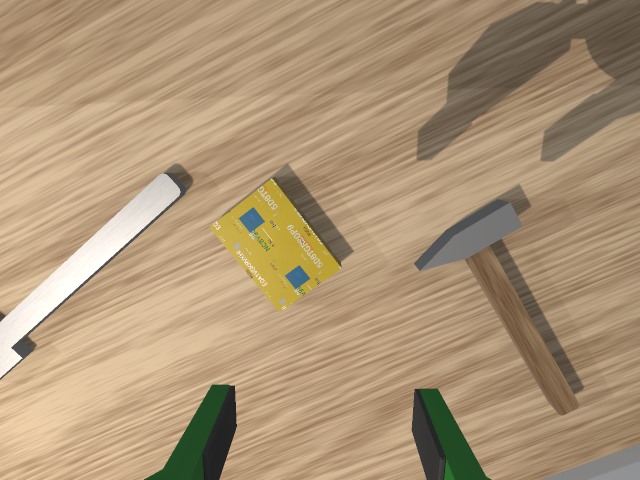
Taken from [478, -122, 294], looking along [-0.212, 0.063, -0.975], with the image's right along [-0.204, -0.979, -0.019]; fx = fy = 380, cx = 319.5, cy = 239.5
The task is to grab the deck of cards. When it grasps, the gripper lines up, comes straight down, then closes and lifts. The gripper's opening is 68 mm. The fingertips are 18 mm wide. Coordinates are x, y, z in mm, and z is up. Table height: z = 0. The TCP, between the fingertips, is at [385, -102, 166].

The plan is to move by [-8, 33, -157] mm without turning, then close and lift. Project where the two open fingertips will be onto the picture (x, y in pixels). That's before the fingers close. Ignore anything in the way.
[244, 294] and [329, 295]

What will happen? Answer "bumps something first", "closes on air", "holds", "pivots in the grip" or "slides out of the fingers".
slides out of the fingers
